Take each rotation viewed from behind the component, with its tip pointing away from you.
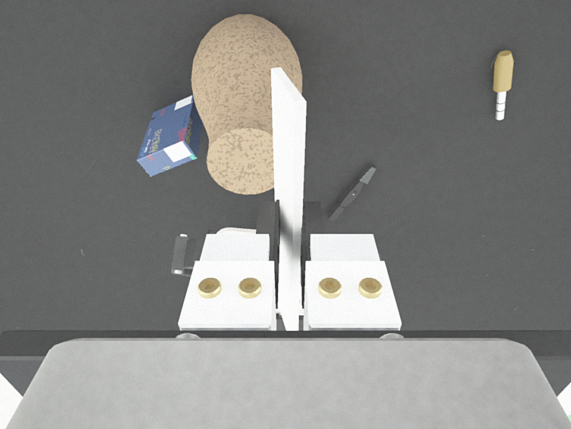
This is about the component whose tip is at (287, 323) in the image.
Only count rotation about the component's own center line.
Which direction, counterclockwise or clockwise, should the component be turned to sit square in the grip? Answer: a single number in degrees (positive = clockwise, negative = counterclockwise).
16
